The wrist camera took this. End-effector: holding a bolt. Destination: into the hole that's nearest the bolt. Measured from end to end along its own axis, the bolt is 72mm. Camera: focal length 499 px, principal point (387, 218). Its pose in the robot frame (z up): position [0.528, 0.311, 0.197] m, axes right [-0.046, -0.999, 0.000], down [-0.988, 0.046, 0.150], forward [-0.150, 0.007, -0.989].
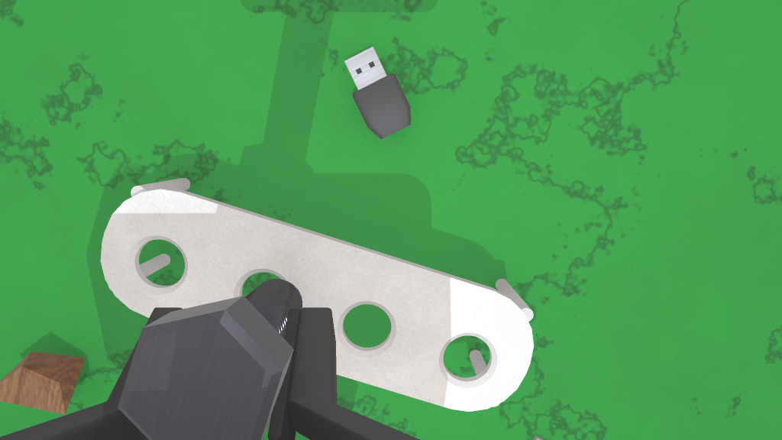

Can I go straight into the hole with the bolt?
No. Swing the bolt's back end 6° down in the image, pivoting on its tip. Move the bolt 5.9 mm left. Then push it straight in.

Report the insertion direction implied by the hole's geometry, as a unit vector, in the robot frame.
[0.00, 0.00, -1.00]

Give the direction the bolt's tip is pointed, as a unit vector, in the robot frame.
[-0.11, 0.04, -0.99]

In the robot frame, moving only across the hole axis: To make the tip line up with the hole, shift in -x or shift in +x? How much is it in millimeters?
+x, 0.1 mm

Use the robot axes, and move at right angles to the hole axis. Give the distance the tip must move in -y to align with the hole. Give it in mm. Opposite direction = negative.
-5.9

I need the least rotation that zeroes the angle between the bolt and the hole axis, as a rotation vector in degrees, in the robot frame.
[-2, -6, 0]

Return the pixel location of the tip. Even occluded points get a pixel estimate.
(277, 303)

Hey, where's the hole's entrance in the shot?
(263, 297)

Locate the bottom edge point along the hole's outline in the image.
(264, 321)

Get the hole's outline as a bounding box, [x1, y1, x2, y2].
[238, 273, 288, 321]

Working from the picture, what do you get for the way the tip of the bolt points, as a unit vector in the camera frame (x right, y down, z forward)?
[-0.03, -0.04, 1.00]

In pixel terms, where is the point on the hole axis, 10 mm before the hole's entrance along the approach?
(255, 307)

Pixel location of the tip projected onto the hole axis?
(258, 303)

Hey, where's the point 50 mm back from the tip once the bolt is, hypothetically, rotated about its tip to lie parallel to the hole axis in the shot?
(226, 377)

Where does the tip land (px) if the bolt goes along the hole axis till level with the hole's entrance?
(281, 297)
